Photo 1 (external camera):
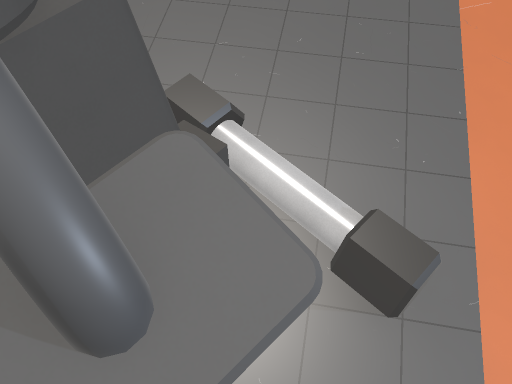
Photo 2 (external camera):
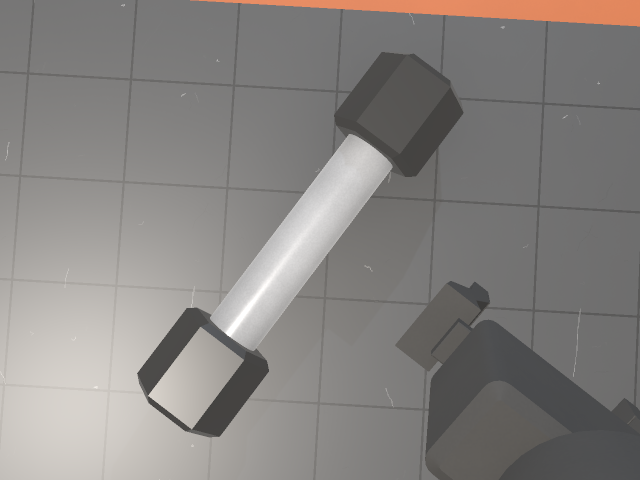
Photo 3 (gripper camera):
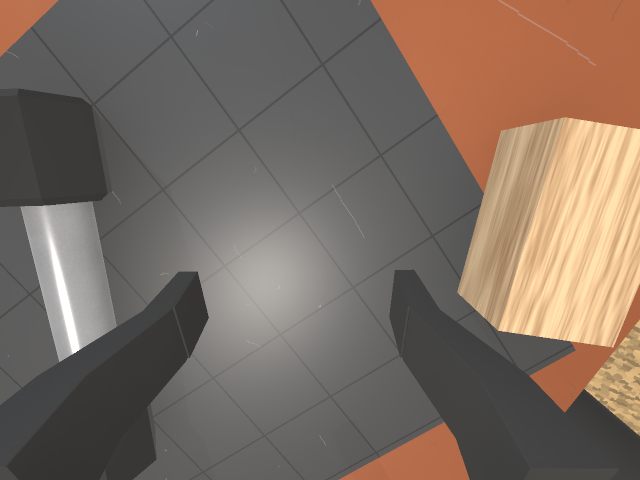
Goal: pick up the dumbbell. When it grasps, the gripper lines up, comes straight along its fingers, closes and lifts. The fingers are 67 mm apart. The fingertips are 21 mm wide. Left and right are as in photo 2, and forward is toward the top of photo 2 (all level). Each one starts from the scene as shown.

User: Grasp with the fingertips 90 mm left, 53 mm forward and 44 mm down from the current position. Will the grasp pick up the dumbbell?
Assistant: Yes.

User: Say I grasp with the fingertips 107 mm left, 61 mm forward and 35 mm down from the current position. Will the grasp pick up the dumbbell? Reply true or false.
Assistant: true

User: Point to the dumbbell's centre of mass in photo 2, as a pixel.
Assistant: (301, 242)

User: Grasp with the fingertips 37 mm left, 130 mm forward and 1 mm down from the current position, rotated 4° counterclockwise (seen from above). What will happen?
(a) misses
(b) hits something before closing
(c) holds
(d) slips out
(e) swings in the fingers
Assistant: a

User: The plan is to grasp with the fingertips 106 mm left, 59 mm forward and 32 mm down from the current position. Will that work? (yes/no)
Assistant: yes

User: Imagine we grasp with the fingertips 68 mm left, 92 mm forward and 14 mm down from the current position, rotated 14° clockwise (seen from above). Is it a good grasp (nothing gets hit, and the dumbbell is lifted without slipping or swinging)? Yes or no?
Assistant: No

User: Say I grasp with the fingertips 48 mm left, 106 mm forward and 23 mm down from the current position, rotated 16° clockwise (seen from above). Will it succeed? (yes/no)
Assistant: no

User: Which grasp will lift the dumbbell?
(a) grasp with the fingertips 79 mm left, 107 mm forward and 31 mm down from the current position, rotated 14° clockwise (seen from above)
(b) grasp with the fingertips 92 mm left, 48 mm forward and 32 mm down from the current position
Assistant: (b)

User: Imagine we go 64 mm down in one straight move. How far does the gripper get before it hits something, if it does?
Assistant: About 47 mm

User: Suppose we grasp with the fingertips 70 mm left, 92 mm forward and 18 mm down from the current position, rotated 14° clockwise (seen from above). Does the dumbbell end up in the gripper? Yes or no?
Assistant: No

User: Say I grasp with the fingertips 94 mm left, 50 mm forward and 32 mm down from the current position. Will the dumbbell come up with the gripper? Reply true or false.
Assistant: true

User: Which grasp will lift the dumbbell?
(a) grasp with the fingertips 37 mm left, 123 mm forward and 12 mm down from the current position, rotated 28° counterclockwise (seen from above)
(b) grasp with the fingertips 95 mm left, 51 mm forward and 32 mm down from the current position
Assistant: (b)

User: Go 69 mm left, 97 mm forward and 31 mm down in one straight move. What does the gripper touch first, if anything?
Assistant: The dumbbell
